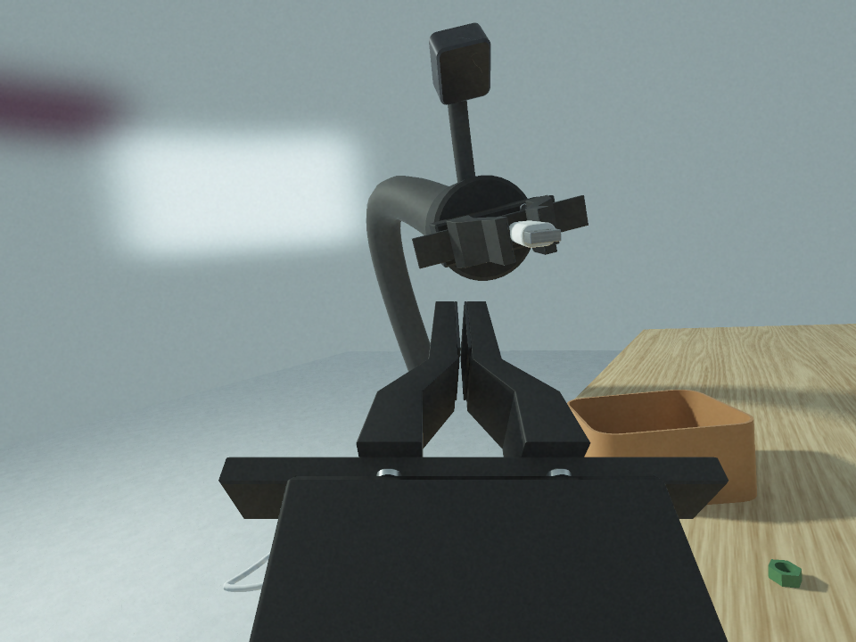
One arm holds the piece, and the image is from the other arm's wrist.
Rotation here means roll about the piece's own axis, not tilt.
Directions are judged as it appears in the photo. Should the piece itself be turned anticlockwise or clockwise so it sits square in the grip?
anticlockwise
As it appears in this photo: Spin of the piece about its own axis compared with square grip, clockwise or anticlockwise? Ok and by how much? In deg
clockwise, 8 degrees
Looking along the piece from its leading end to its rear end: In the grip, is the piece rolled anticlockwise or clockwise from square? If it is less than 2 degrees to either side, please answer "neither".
clockwise
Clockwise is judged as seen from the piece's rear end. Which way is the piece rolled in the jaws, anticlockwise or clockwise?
anticlockwise
